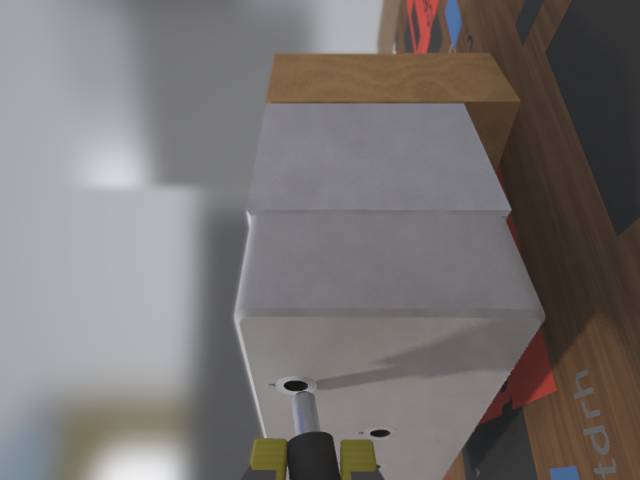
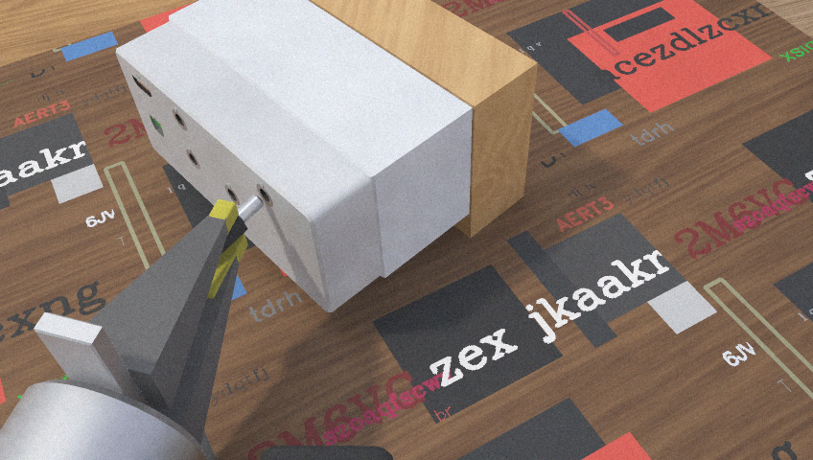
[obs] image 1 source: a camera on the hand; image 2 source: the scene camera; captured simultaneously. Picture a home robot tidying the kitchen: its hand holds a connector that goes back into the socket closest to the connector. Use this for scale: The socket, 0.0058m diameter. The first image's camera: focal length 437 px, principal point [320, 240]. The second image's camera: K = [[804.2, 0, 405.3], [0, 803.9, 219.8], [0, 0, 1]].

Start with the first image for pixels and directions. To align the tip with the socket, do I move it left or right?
Left
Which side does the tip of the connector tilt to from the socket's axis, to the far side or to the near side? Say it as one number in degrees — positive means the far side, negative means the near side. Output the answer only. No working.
5
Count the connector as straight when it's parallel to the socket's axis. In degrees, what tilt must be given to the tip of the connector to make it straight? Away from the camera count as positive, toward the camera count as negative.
-5°
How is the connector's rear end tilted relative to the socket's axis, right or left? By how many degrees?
Right, 10 deg
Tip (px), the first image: [302, 395]
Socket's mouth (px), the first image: [295, 385]
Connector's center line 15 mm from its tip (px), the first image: [312, 462]
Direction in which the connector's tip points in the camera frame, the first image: [-0.16, -0.65, 0.74]
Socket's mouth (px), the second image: [264, 195]
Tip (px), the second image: [259, 198]
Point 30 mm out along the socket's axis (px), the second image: [195, 240]
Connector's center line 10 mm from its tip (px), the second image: [239, 217]
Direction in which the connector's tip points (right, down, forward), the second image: [0.66, -0.68, 0.31]
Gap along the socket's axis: 1.7 mm
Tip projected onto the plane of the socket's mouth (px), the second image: [263, 196]
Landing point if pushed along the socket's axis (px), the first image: [303, 388]
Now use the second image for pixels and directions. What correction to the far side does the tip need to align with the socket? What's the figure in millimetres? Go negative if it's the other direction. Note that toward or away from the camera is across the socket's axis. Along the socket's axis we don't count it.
-2.1
